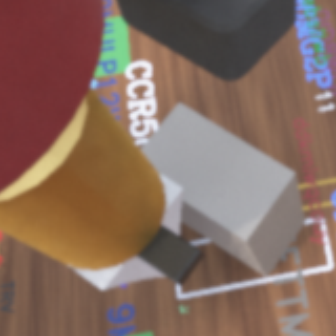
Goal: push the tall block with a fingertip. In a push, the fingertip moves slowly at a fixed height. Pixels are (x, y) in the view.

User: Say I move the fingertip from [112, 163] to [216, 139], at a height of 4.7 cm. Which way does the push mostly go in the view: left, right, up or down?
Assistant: right

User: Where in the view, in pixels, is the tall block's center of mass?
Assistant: [226, 196]

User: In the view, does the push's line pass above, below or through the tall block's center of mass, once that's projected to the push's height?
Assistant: Above it

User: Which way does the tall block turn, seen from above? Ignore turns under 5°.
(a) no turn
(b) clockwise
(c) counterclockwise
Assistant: b
